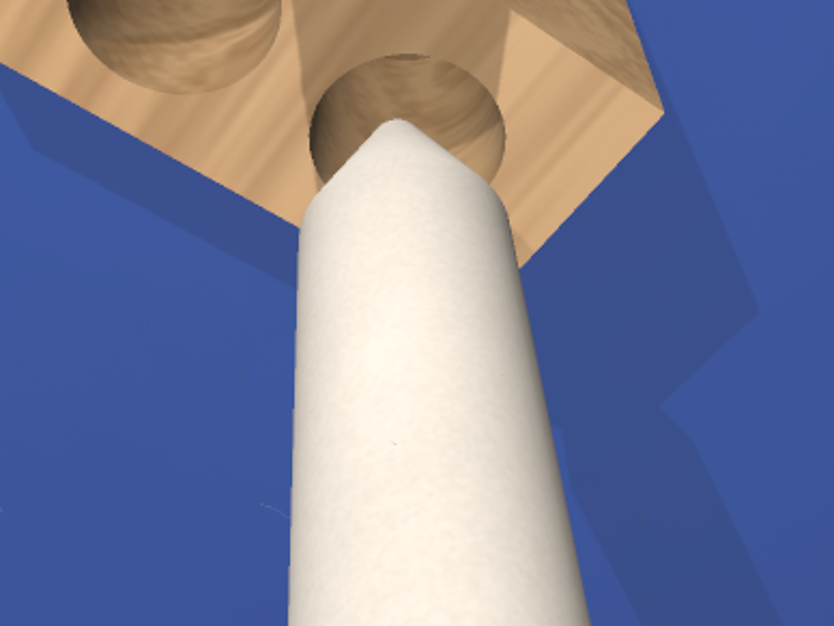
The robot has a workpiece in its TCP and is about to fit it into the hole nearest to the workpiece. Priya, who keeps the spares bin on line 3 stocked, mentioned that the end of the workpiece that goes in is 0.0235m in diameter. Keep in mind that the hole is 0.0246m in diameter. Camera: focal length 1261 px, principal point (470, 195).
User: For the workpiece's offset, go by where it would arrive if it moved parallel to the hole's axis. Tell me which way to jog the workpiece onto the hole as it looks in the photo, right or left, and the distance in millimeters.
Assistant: Right, 1.4 millimeters

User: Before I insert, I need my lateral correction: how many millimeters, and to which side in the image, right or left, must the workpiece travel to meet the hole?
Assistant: 1.4 mm, right

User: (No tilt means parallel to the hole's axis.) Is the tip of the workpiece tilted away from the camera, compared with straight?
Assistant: No

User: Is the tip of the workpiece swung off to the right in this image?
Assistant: No.

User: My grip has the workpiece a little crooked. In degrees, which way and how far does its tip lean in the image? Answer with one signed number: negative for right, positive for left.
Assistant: 3°

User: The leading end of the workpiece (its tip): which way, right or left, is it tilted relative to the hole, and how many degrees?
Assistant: Left, 3°
